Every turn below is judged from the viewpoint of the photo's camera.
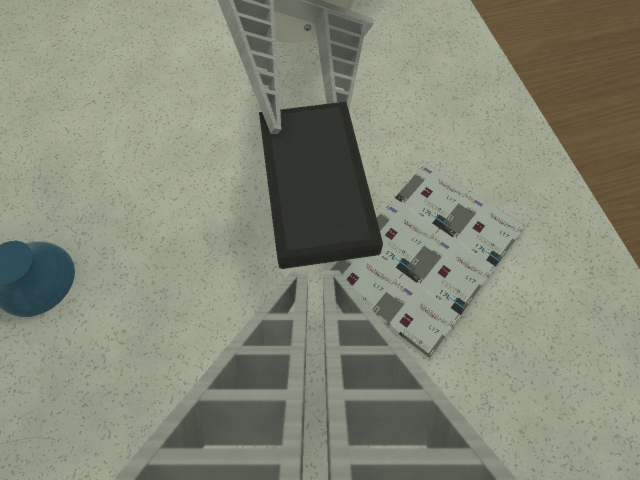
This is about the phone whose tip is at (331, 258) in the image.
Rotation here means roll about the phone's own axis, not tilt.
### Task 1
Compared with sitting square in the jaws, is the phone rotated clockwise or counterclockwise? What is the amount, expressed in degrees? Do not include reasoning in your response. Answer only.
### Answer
counterclockwise, 26°
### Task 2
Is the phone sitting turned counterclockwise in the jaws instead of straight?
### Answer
yes
